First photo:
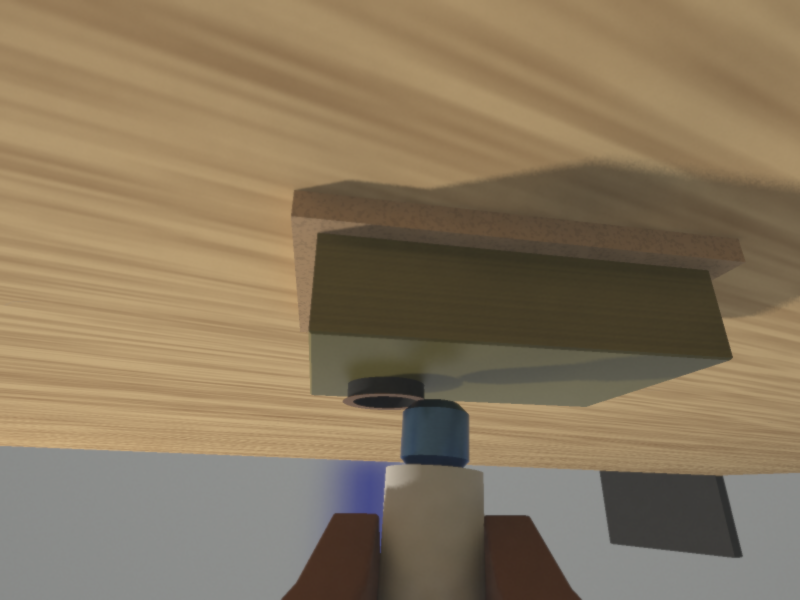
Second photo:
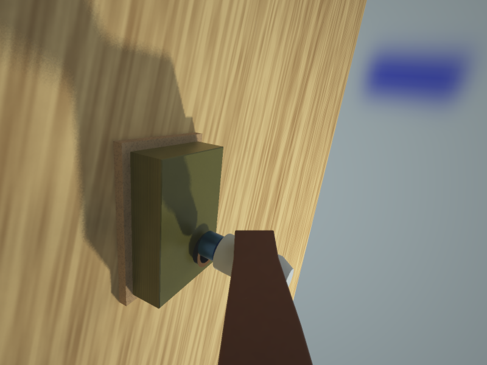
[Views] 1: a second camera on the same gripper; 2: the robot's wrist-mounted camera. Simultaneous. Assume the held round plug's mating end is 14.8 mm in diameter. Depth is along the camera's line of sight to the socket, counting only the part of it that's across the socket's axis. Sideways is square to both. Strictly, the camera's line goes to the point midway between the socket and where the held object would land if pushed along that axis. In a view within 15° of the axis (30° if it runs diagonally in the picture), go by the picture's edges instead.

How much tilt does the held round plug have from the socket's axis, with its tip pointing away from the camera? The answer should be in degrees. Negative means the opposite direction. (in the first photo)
3

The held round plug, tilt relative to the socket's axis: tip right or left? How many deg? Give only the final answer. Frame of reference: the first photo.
right, 3°

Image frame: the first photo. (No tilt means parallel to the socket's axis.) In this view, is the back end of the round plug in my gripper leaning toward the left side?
Yes

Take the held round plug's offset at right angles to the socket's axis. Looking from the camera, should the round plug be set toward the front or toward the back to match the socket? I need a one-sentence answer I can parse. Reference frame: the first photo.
It should be set toward the back.

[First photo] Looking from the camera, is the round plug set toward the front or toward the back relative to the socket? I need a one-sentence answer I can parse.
It is set toward the front.

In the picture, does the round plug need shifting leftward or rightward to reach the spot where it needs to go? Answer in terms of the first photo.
It needs shifting leftward.

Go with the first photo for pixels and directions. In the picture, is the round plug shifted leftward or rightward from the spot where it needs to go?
It's shifted rightward.

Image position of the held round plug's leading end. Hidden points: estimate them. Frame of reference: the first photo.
(436, 404)

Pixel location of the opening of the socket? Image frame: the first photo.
(385, 402)

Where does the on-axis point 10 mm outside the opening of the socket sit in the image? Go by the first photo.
(384, 446)

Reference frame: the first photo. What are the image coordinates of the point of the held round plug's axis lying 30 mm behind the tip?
(432, 557)

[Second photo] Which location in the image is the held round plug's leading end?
(203, 241)

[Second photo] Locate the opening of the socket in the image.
(207, 250)

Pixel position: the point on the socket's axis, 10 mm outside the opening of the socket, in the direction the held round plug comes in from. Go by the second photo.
(221, 256)

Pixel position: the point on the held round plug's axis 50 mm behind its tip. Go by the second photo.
(284, 279)

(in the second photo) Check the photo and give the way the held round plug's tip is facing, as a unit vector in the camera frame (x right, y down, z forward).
[-0.86, -0.29, 0.42]

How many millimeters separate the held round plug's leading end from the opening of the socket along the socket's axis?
1.4 mm

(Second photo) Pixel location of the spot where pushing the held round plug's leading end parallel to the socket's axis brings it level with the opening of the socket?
(201, 240)

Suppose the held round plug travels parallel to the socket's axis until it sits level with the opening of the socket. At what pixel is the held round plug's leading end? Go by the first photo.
(436, 398)

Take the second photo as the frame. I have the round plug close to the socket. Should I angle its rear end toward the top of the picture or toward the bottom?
Top

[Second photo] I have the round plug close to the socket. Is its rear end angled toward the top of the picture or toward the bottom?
Bottom
